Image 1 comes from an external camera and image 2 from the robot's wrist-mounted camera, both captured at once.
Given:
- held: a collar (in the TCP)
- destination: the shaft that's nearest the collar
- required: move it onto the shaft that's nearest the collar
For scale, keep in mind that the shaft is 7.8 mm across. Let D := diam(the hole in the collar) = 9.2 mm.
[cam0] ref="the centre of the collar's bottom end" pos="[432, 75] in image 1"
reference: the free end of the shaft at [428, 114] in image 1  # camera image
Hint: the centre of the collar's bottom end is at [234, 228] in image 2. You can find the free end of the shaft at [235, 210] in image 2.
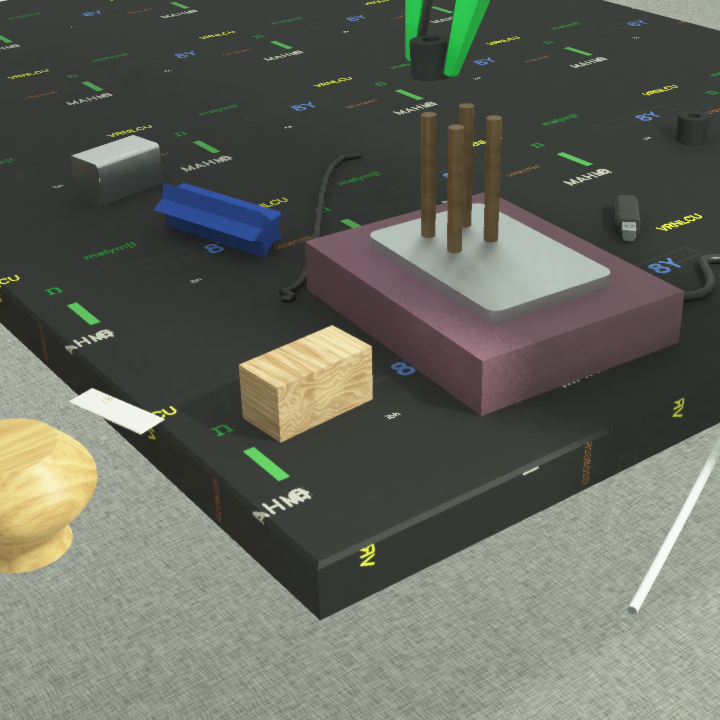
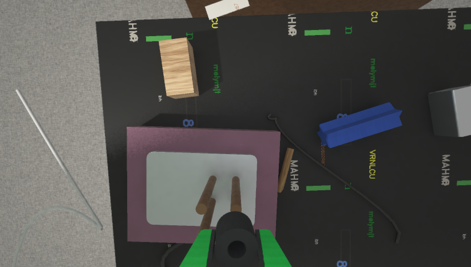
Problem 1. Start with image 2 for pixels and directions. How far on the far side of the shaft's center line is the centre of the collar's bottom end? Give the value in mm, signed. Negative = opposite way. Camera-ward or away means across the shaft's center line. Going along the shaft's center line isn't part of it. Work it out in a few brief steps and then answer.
Image 2: leading end at [234, 228], shaft at [235, 210]
Image 1: leading end at [432, 75], shaft at [428, 114]
Let g be the gap along the axis, d the offset away from image 2's camera, and s the offset to the right in image 2
s ≈ -1.0 mm
In image 2 it looks 10.1 mm out along the axis: 0.43 g + 0.9 d + 0.01 s = 10.1
In image 1 it looks 19.3 mm out along the axis: 0.95 g + 0.19 d + 0.26 s = 19.3
Solving: g = 20.3 mm, d = 1.5 mm
Answer: 1.5
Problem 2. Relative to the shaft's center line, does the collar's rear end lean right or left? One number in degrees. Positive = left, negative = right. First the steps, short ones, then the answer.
Leading end at [234, 228]
10 mm back along its center line: [235, 239]
If it were straight, that would be at [234, 239]
The difference has a component of 1.3 px right
At about 1.87 px/mm, that's 1.3 / 1.87 = 0.7 mm
Its rear end leans asin(0.7 / 10) = 4° that way, so its leading end points left
Answer: -4
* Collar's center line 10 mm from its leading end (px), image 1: [431, 56]
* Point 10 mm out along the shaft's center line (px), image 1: [428, 95]
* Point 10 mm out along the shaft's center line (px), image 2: [236, 217]
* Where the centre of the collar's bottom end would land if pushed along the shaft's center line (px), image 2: [234, 212]
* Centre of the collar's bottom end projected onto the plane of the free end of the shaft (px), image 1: [432, 114]
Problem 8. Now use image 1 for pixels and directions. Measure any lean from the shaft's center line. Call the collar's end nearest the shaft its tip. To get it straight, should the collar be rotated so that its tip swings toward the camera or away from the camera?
Away from the camera
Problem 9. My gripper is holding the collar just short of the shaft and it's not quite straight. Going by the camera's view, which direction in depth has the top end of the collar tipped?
Away from the camera
